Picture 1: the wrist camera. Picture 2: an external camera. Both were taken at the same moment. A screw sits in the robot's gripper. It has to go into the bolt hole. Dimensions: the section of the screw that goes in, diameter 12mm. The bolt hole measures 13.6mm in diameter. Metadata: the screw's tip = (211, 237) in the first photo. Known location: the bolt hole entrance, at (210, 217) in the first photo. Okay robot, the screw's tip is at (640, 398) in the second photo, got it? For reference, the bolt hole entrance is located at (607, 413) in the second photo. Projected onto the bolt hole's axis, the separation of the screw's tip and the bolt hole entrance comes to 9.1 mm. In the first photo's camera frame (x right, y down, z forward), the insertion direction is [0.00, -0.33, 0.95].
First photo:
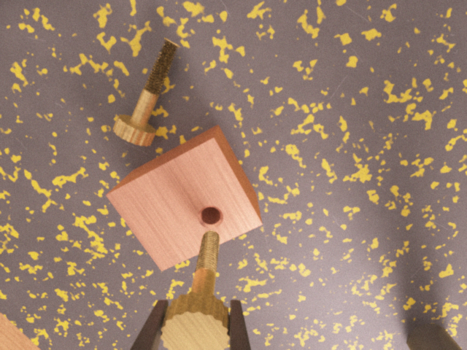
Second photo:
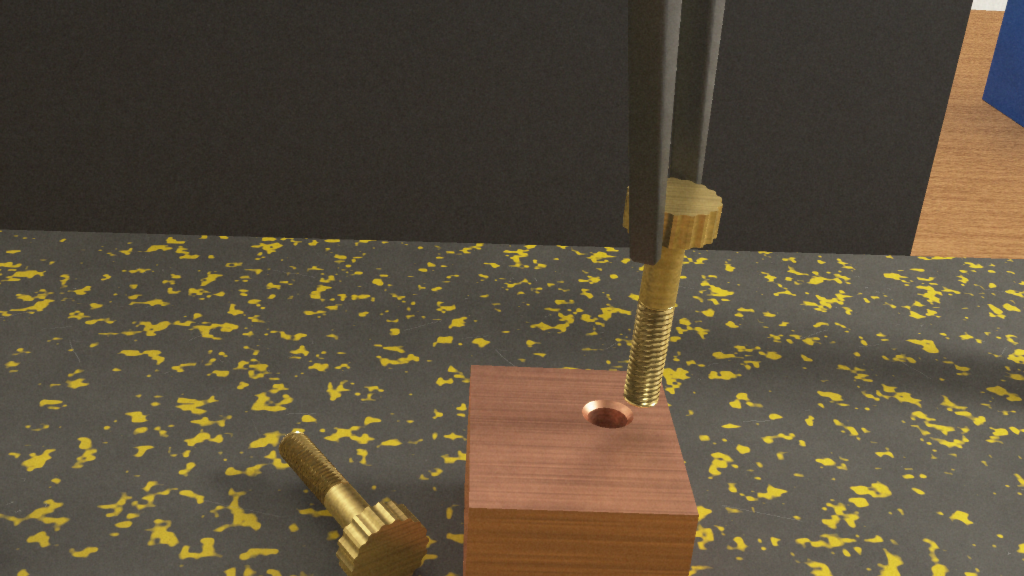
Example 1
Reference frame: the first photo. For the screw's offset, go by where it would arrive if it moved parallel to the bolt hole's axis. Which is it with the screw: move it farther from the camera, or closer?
Move it closer to the camera, 10 mm.
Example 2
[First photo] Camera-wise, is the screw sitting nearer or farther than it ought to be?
farther
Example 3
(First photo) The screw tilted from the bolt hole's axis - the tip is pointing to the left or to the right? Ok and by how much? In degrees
Right, 1°
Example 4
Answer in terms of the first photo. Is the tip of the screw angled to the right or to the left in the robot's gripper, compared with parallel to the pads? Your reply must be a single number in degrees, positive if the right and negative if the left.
1
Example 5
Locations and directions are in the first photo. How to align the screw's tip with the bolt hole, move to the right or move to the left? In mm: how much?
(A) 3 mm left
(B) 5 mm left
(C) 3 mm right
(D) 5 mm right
A
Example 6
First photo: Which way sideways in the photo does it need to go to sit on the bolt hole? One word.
left
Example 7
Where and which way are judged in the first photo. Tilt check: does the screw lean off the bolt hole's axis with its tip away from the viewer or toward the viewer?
Toward
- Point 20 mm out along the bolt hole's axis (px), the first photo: (207, 232)
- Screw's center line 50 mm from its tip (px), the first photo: (201, 295)
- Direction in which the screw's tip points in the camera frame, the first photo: [0.02, -0.36, 0.93]
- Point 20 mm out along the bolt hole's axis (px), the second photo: (613, 362)
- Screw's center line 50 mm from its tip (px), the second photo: (663, 264)
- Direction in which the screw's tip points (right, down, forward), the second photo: [-0.08, 0.88, 0.48]
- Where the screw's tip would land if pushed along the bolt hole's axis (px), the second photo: (637, 421)
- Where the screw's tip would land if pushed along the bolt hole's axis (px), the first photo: (212, 230)
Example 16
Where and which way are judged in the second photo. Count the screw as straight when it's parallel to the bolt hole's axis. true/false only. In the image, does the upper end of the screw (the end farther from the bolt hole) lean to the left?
false
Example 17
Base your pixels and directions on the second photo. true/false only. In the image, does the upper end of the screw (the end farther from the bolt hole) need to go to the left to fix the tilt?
true
